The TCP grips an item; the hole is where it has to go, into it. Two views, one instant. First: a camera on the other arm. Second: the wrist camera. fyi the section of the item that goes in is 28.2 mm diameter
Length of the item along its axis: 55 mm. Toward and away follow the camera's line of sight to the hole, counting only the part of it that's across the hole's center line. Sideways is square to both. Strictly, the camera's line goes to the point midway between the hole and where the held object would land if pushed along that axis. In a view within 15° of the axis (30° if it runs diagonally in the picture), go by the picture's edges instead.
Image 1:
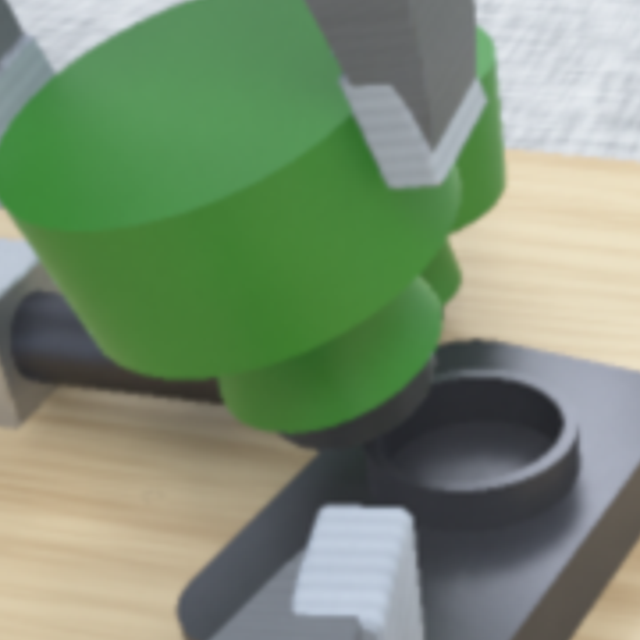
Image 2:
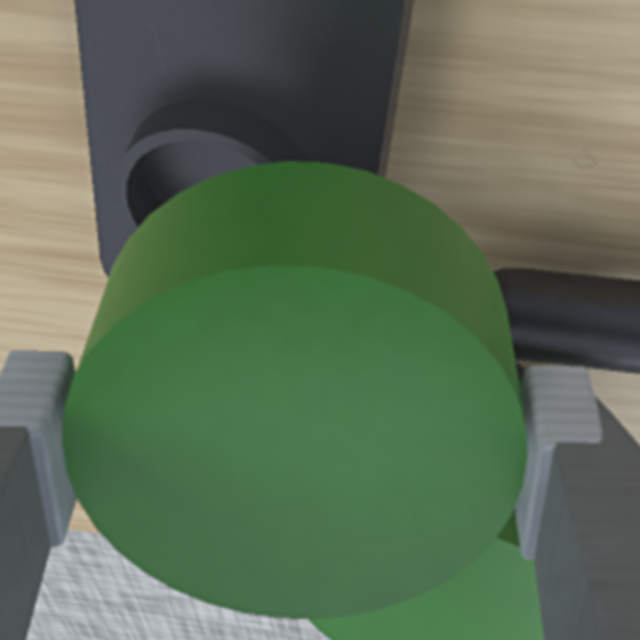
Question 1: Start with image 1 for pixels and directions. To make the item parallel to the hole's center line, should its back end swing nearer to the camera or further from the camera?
Further
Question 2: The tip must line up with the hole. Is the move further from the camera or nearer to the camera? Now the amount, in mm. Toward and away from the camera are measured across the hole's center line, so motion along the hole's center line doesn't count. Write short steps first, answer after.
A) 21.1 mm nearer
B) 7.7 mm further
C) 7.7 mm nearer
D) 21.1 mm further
Image 1: tip at [354, 391], hole at [471, 426]
Image 2: tip at [314, 241], hole at [211, 214]
Let g be the gap along the axis, d the offset away from image 1's camera, and s the offset to the right in image 1
s ≈ -17.4 mm
In image 1 it looks 7.5 mm out along the axis: 0.83 g + 0.56 d + 0.02 s = 7.5
In image 2 it looks 16.9 mm across the axis (right is positive): 0.77 d - 0.63 s = 16.9
Solving: g = 4.3 mm, d = 7.7 mm
So: C
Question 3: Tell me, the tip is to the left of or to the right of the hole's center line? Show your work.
Tip at [354, 391], hole at [471, 426]
Gap along the axis ≈ 4.4 mm
Pushed straight in, it lands at [358, 414]
Its miss has a component of 109.6 px to the left
Scale that way ≈ 6.3 px/mm
Offset = 109.6 / 6.3 = 17.4 mm
So: Left
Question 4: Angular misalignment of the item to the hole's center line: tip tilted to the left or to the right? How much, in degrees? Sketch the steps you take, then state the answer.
Tip at [354, 391]
50 mm back along its center line: [210, 127]
If it were straight, that would be at [304, 90]
The difference has a component of 97.7 px to the left
At about 7.39 px/mm, that's 97.7 / 7.39 = 13.2 mm
Its back end leans asin(13.2 / 50) = 15° that way, so its tip points to the right
So: Right, 15 degrees
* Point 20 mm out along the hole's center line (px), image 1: [458, 317]
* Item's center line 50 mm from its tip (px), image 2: [298, 437]
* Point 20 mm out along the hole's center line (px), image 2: [175, 296]
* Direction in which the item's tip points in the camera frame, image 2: [0.00, -0.61, 0.79]
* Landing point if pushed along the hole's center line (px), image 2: [320, 223]
